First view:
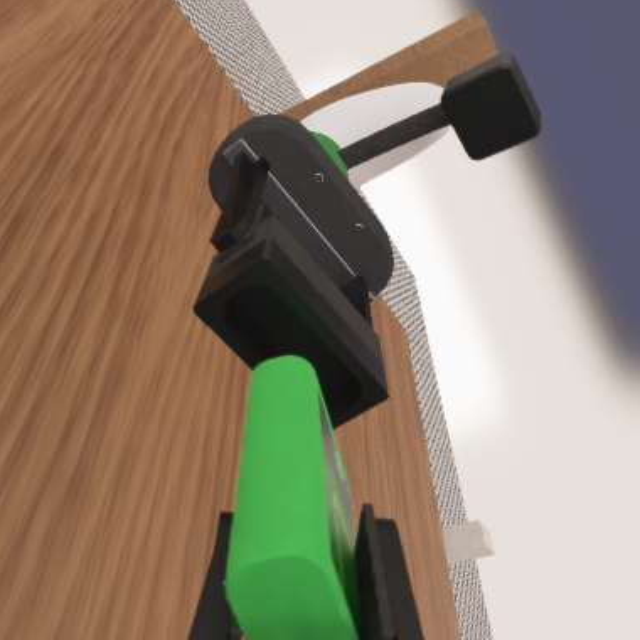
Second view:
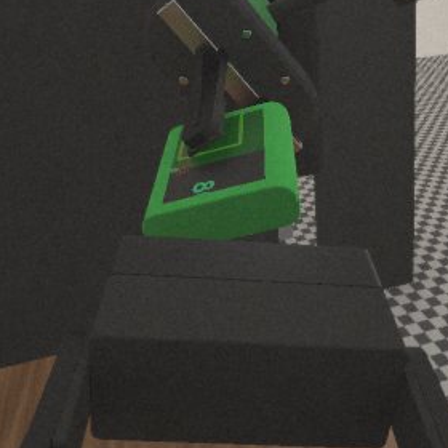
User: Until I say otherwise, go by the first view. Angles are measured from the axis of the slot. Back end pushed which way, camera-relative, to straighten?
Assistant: Away from the camera.
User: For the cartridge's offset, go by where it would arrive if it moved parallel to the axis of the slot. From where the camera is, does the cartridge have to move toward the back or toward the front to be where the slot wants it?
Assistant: front
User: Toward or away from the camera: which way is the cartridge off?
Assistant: Away from the camera
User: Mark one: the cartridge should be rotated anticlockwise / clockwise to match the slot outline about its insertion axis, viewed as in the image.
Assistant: anticlockwise
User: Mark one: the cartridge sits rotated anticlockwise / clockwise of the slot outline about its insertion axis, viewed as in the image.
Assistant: clockwise
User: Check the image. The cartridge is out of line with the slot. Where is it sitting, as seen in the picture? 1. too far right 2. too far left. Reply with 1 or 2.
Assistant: 1
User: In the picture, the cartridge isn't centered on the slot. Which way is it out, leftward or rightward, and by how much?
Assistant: Rightward, 4 mm
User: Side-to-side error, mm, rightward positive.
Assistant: 4 mm
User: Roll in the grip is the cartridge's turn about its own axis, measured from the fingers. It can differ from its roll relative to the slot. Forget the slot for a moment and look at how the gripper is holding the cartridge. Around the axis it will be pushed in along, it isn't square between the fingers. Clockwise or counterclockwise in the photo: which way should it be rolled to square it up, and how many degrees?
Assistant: clockwise, 20.6 degrees
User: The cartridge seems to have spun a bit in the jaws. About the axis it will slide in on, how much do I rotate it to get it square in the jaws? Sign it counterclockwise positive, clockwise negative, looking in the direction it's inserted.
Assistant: -20.6°
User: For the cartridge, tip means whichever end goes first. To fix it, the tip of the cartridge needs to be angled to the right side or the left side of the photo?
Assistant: It needs to be angled to the right side.
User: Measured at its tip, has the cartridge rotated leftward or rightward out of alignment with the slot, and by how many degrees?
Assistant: Leftward, 2.7°
